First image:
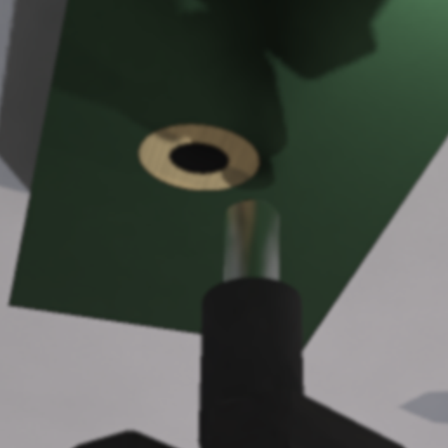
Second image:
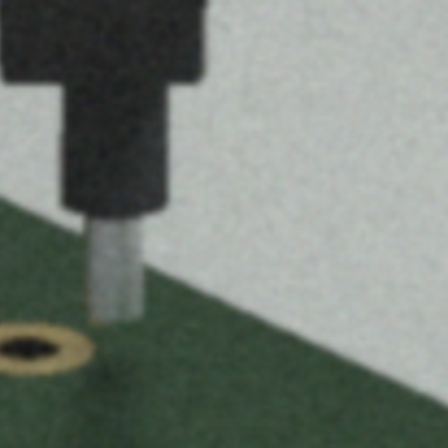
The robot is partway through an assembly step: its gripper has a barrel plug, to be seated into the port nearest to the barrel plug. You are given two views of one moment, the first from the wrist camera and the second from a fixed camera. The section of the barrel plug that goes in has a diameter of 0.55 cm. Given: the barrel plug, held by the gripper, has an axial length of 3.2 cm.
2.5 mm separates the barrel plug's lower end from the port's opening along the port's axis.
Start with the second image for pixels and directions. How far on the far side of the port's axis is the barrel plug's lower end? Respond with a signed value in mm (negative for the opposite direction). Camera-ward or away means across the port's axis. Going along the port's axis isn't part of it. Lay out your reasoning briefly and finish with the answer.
The second image: tip at (112, 321), port at (26, 349)
The first image: tip at (251, 209), port at (199, 158)
Let g be the gap along the axis, d the offset away from the second image's camera, and s the offset to the right in the second image
s ≈ 7.7 mm
In the second image it looks 2.6 mm out along the axis: 0.93 g + 0.37 d = 2.6
In the first image it looks 6.0 mm across the axis (right is positive): 0.71 d + 0.7 s = 6.0
Solving: g = 2.5 mm, d = 0.9 mm
Answer: 0.9
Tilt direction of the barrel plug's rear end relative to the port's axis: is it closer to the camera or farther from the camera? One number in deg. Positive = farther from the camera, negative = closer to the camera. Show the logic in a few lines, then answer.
If it were straight, the barrel plug would be seen about 69° from end-on
It's seen about 74° from end-on
Its rear end leans 74 - 69 = 5° farther from the camera, so its tip points closer to the camera
Answer: 5
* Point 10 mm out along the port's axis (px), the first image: (189, 245)
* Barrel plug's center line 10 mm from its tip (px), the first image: (251, 293)
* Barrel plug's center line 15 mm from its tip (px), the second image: (114, 162)
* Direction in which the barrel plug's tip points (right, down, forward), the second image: [0.02, 0.96, 0.29]
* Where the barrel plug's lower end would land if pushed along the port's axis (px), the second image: (112, 347)
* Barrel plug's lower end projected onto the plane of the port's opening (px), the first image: (253, 188)
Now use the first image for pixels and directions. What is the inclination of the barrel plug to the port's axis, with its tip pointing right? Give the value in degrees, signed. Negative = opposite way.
-4
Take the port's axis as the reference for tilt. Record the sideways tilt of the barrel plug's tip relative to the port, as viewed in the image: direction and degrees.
Left, 4°
